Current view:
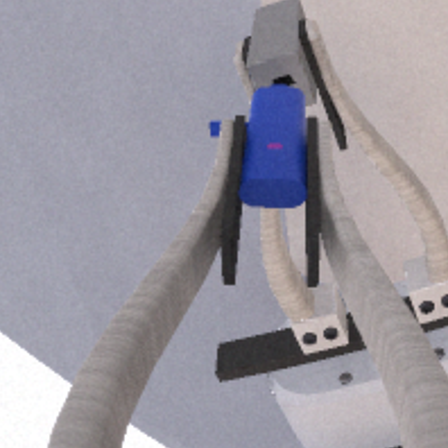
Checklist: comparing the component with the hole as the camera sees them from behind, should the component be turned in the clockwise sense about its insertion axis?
No

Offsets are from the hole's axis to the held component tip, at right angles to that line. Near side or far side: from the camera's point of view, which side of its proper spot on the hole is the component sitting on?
Near side

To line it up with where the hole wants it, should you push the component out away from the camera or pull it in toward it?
Push out

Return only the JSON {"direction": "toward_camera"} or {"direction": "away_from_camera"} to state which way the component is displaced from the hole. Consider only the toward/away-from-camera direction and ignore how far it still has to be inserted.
{"direction": "toward_camera"}
